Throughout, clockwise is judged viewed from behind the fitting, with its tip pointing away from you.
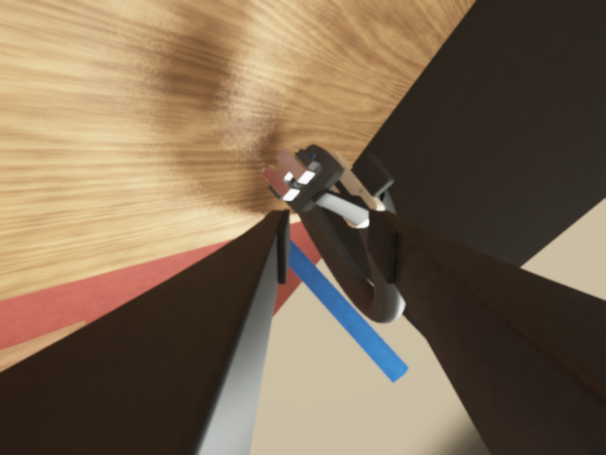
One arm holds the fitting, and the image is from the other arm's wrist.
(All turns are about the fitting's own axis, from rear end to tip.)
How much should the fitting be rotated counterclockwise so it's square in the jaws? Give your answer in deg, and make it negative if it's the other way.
6
